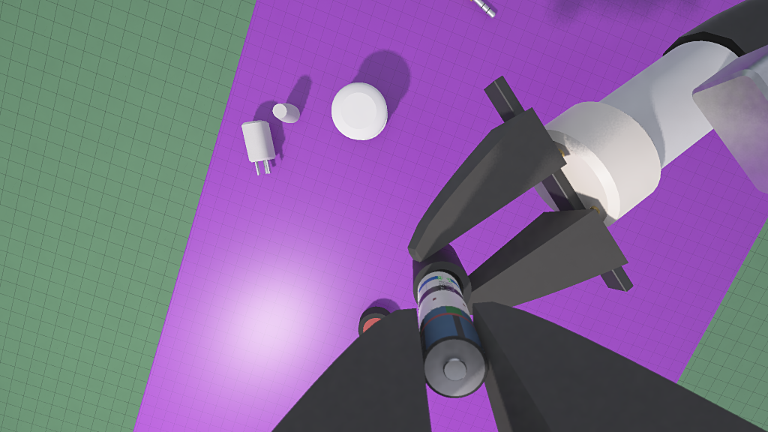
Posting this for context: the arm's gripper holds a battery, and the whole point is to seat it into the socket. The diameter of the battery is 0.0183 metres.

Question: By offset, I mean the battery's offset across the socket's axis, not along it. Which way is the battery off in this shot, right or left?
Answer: It's off to the left.
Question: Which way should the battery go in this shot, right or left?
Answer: It should go right.
